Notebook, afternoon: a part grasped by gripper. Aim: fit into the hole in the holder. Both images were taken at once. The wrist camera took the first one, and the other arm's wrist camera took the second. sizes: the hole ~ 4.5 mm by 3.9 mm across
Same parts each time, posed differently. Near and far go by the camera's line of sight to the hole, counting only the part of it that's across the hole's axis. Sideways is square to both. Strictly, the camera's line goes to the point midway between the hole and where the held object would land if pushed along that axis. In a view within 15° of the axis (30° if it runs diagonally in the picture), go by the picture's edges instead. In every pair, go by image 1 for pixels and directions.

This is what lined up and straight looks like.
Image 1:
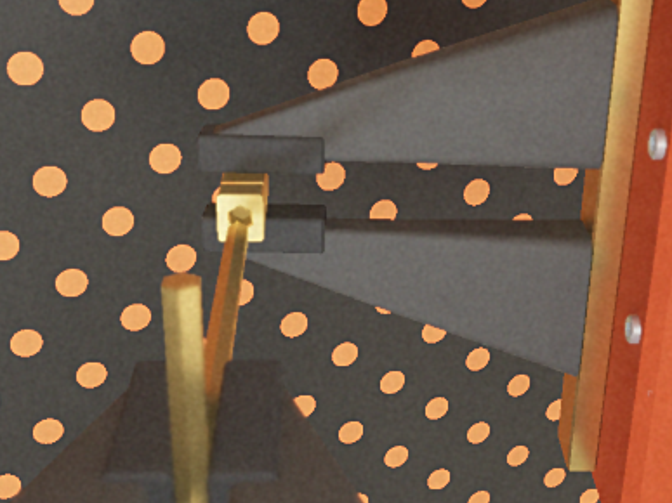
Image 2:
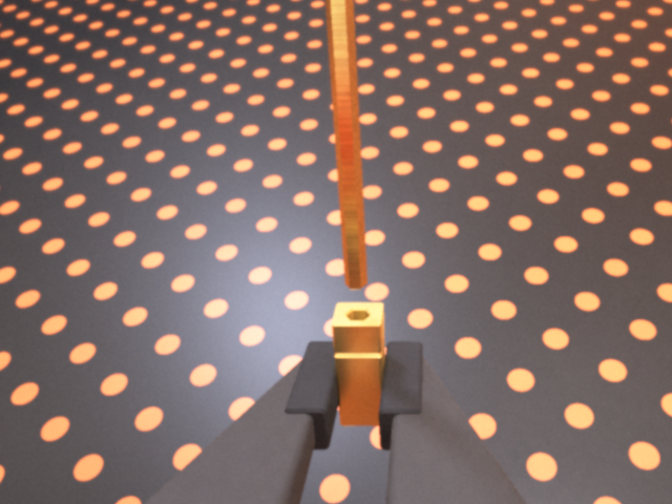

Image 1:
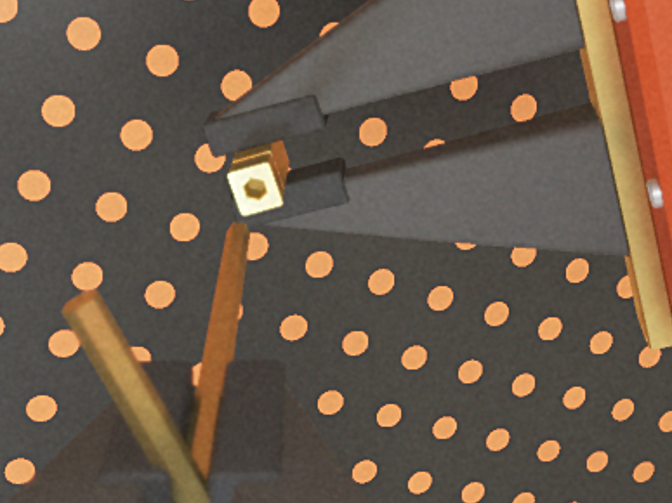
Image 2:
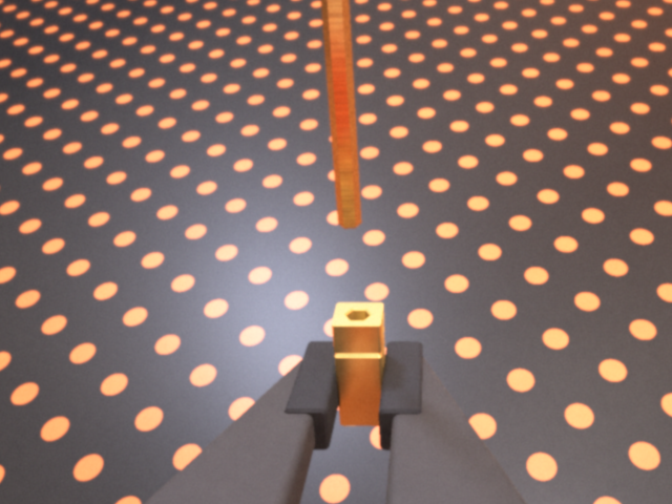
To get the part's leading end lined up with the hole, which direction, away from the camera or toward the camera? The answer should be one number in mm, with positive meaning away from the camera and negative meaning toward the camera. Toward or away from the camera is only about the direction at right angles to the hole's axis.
-1.4
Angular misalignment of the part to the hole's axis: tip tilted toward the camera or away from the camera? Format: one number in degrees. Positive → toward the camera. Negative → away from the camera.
-1
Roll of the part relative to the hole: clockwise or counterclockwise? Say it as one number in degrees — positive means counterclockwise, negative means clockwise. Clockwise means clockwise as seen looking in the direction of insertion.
+6
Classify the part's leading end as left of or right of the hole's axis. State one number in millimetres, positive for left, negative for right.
+0.9
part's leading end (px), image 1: (238,231)
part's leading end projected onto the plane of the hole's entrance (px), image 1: (248,195)

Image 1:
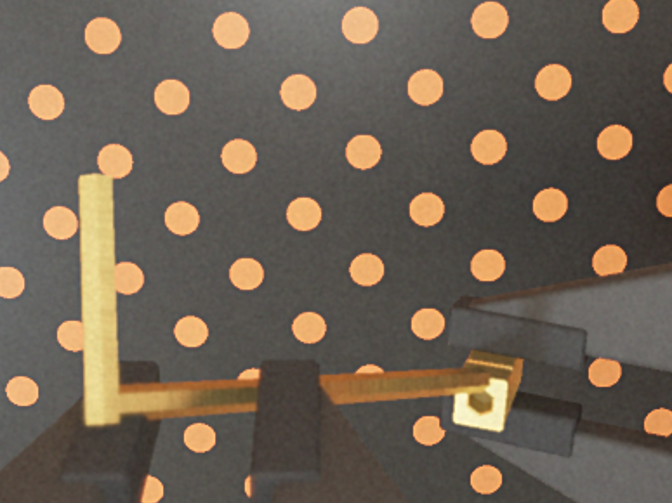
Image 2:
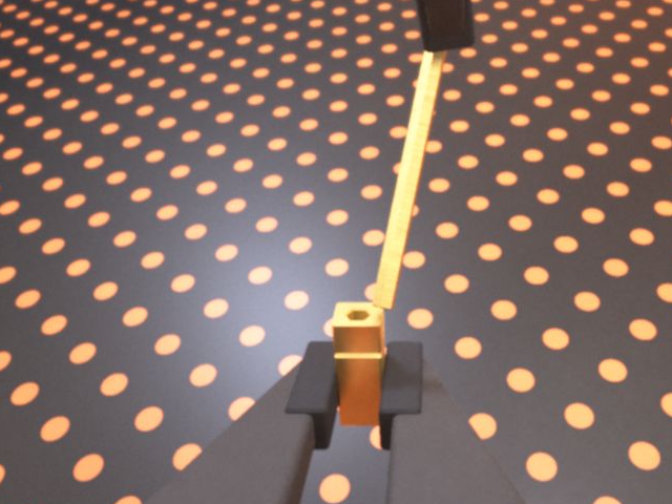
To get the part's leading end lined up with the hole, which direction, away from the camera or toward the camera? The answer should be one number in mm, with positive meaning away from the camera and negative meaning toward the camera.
+4.3
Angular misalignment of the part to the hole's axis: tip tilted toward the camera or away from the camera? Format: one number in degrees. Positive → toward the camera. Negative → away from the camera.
-4
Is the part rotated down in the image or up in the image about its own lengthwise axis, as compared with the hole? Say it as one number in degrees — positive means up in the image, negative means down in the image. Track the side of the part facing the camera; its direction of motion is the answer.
+18
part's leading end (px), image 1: (481,379)
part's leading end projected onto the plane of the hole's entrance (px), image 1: (483,376)
